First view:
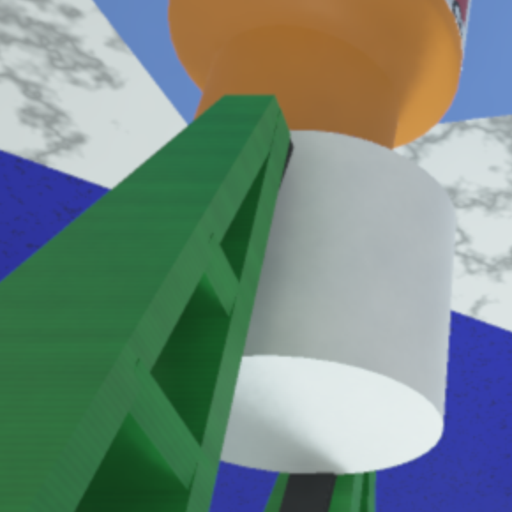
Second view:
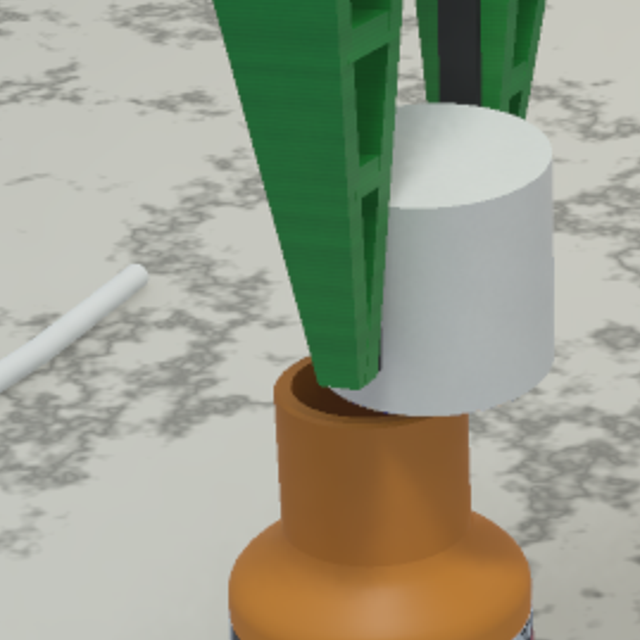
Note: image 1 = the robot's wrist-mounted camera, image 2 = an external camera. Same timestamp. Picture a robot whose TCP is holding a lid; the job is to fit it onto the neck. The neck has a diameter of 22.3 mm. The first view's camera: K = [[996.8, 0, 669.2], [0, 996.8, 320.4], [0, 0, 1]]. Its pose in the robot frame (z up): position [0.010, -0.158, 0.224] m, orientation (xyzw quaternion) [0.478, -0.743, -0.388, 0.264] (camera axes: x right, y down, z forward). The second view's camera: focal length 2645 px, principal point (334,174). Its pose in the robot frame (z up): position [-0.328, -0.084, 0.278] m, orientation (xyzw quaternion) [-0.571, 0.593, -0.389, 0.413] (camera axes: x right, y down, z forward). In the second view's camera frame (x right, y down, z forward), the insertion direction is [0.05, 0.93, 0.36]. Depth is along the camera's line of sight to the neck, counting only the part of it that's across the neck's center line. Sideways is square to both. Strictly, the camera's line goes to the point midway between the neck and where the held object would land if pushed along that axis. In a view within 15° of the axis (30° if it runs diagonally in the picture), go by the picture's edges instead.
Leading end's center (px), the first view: (330,211)
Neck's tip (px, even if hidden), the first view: (279,206)
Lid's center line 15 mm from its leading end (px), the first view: (313,328)
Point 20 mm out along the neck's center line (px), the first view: (241,354)
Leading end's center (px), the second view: (434,356)
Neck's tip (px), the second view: (370,382)
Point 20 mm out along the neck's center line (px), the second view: (362,220)
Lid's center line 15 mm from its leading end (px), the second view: (430,239)
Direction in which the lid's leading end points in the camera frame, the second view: [0.05, 0.90, 0.43]
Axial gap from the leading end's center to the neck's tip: 3 mm
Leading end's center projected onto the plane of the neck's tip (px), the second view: (435,381)
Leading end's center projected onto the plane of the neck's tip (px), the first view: (334,190)

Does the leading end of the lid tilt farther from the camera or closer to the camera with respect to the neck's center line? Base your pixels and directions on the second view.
Farther

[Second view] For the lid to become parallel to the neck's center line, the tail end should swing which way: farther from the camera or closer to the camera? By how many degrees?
4 degrees farther
